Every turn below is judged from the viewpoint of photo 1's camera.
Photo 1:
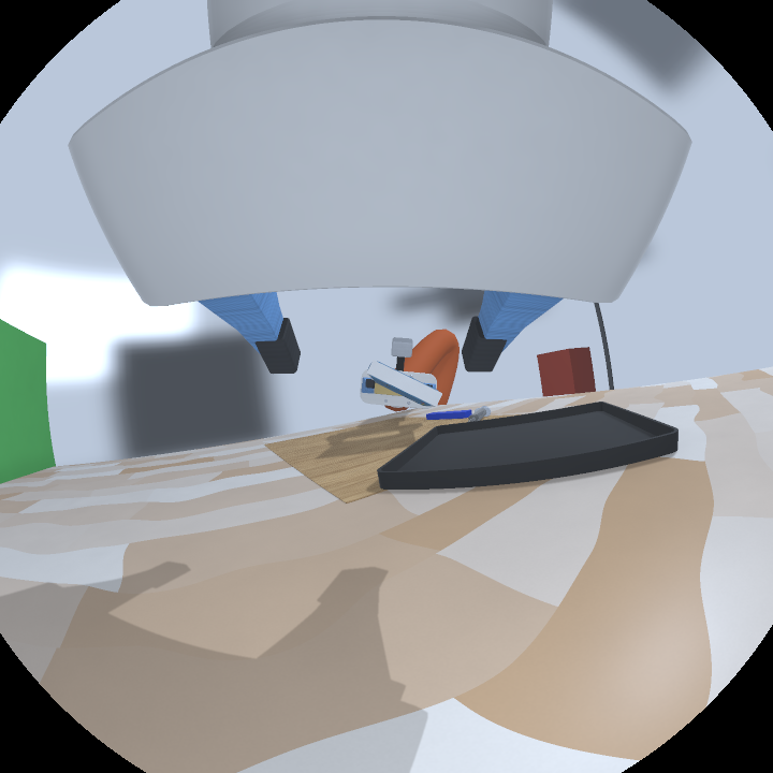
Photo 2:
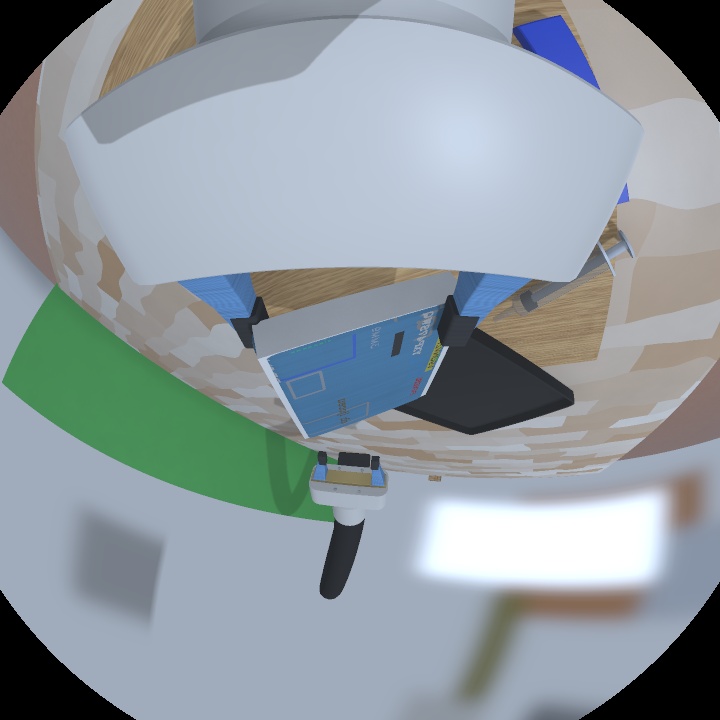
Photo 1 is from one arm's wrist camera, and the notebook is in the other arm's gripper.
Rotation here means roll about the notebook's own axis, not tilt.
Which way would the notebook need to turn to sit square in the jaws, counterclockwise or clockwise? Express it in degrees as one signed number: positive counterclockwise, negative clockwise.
21

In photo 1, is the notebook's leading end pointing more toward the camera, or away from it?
toward
